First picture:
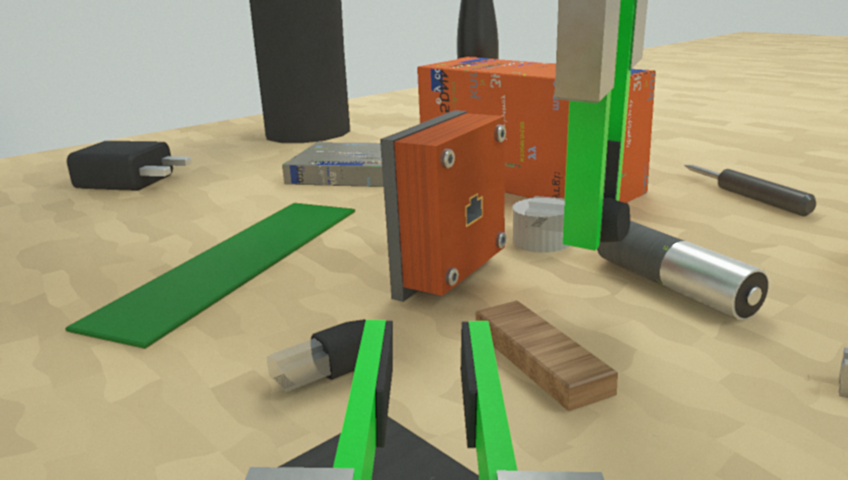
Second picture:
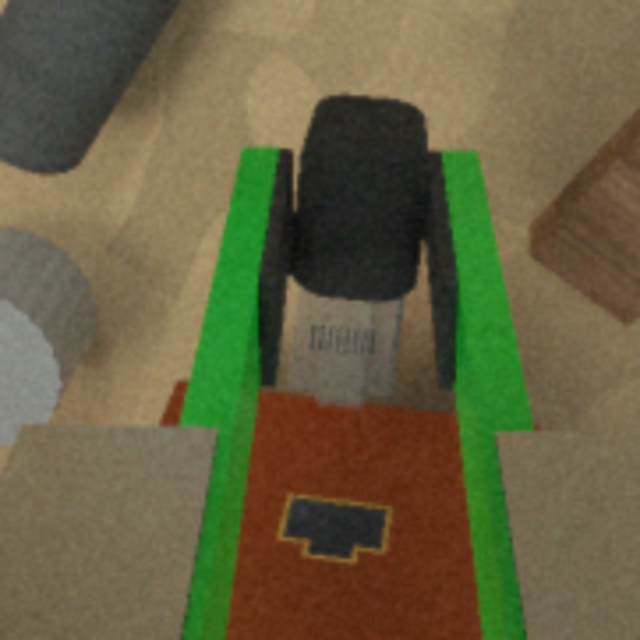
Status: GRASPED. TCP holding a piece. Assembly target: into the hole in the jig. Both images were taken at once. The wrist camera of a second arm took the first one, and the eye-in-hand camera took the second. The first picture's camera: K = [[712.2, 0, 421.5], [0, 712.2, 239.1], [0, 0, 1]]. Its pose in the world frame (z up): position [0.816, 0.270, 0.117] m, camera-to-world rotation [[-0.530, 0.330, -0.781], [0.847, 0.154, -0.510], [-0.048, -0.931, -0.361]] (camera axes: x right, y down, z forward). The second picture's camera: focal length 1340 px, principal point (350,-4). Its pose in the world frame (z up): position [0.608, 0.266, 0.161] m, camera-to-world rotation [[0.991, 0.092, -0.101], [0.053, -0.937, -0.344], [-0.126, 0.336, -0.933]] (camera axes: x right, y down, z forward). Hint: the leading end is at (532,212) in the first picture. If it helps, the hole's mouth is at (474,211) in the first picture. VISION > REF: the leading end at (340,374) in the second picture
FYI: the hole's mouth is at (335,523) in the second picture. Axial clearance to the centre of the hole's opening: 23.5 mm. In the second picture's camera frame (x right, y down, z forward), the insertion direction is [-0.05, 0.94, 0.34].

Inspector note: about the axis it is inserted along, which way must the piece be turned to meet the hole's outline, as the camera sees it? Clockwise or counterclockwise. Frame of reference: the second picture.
clockwise

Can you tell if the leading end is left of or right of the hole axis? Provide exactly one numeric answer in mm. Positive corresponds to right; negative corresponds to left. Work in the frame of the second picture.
-0.5

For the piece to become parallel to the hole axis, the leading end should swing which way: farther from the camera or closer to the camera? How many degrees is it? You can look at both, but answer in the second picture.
Closer, 4°

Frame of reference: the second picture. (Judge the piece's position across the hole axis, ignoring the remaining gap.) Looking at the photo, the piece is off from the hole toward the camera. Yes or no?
Yes

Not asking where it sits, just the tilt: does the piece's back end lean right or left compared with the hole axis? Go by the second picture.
Right

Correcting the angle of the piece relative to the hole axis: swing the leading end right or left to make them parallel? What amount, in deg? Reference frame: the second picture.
Right, 3°
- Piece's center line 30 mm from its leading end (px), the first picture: (614,221)
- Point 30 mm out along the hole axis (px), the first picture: (549,222)
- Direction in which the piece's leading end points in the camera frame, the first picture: [-0.81, -0.11, 0.57]
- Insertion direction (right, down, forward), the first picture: [-0.85, -0.15, 0.51]
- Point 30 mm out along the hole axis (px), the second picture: (348,312)
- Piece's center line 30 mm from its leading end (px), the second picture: (367,147)
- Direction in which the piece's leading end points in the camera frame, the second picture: [-0.10, 0.91, 0.41]
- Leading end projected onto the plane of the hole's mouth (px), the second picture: (330,538)
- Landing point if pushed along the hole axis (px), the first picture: (474,204)
